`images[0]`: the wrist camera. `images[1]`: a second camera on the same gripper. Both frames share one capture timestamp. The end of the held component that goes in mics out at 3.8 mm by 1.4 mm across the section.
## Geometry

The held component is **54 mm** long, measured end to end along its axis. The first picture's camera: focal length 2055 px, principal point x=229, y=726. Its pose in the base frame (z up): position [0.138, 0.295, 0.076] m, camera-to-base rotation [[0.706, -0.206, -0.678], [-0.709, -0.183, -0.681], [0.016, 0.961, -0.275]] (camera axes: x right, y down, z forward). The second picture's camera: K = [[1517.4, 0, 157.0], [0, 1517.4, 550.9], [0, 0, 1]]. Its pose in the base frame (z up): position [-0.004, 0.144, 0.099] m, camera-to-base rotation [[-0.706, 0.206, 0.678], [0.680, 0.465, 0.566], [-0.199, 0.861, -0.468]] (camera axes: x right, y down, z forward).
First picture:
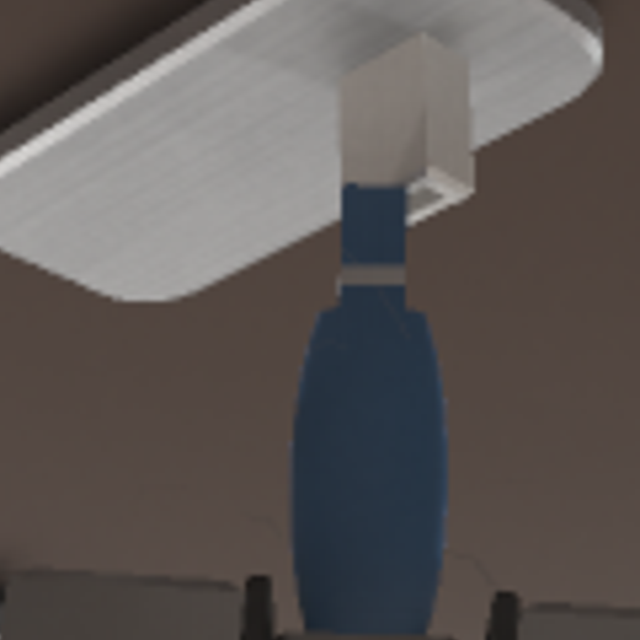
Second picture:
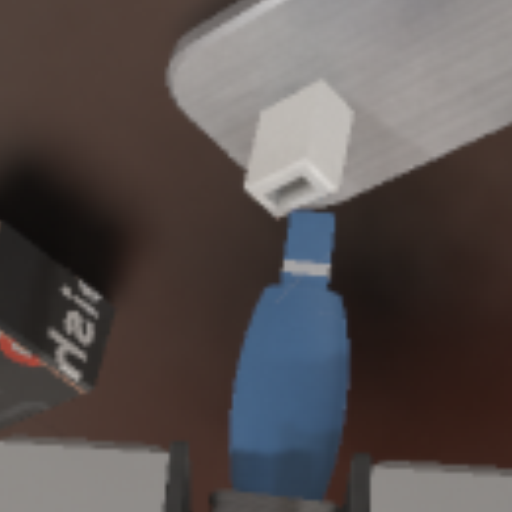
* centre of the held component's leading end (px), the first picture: x=374, y=190
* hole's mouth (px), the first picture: x=408, y=205
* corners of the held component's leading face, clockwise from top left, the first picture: x=342, y=183, x=407, y=184, x=405, y=197, x=342, y=196
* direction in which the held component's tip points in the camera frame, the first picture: [0.04, -0.95, 0.30]
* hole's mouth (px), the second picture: x=290, y=192
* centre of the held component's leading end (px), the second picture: x=312, y=216
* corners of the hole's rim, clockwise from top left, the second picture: x=263, y=194, x=302, y=175, x=317, y=189, x=277, y=208
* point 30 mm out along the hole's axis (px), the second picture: x=225, y=497
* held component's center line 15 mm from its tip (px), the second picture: x=294, y=363
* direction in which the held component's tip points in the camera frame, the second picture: [0.15, -0.88, 0.45]
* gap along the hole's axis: 0.3 mm
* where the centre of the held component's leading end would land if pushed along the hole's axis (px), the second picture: x=313, y=214
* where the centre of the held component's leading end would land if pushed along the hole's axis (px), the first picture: x=374, y=186

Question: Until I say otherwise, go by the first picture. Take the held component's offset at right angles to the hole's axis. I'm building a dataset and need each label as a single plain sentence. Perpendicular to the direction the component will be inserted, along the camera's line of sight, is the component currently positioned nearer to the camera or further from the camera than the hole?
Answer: It is positioned nearer to the camera.

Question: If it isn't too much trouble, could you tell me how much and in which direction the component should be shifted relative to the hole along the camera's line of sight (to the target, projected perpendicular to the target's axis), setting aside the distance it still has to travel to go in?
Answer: 2.4 mm away from the camera

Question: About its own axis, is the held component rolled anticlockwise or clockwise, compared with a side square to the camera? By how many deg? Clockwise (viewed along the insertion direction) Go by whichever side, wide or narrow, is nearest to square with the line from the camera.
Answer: Unclear from this view: somewhere between 10° clockwise and 29° anticlockwise. I'd look again from closer, or from another side.

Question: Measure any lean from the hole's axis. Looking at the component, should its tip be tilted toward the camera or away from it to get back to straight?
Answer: toward

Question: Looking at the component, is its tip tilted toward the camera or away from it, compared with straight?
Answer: away

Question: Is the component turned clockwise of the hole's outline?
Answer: Yes.

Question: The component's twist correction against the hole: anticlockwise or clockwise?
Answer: The twist correction is anticlockwise.

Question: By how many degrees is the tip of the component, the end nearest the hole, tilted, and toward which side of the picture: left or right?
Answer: 3° to the right

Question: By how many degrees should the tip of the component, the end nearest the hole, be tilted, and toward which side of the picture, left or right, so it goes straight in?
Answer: 3° to the left
